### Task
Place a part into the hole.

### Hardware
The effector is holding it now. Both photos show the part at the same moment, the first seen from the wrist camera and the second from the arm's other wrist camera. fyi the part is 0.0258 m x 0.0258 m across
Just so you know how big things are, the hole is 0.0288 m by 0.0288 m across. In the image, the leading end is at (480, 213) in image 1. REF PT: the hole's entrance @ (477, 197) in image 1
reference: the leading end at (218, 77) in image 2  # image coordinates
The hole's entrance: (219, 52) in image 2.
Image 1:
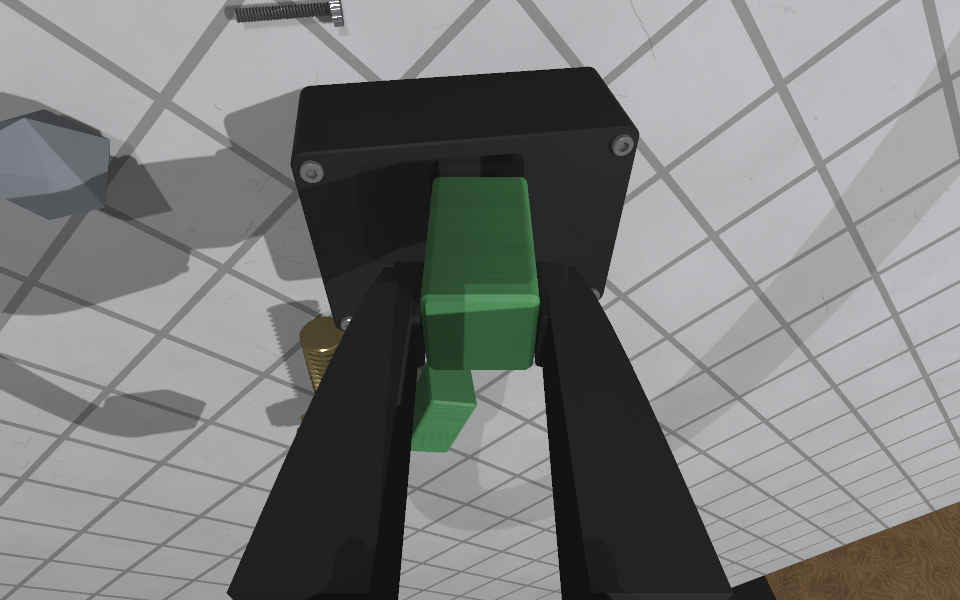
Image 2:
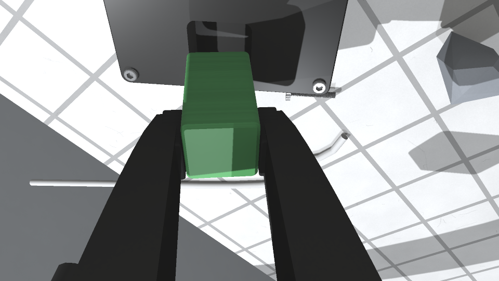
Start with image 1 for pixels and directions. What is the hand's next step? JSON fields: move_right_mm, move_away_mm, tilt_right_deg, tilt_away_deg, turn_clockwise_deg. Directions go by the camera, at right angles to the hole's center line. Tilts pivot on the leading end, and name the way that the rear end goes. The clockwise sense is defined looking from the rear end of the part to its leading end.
{"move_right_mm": 0.4, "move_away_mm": 4.6, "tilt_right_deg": 9, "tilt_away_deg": 3, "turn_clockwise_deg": 0}
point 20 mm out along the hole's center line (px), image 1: (488, 238)
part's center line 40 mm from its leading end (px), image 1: (480, 314)
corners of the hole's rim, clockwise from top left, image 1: (428, 160), (525, 152), (520, 229), (433, 237)
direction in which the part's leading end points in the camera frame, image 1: [0.00, -0.71, 0.71]
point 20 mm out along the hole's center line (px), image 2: (213, 75)
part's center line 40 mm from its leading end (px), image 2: (221, 139)
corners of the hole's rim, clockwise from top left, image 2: (185, 20), (252, 24), (250, 81), (191, 77)
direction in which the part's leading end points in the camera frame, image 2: [-0.08, -0.68, 0.73]
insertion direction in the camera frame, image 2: [0.08, -0.66, 0.74]
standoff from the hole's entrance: 13.9 mm
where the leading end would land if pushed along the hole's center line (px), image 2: (223, 61)
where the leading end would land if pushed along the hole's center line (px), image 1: (472, 185)

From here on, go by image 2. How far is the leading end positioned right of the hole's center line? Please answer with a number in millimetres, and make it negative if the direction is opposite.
2.5

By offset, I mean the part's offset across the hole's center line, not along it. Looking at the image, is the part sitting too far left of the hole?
No

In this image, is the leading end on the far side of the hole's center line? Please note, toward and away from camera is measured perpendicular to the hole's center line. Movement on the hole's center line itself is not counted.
yes

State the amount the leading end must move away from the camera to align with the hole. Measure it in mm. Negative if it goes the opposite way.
-3.9
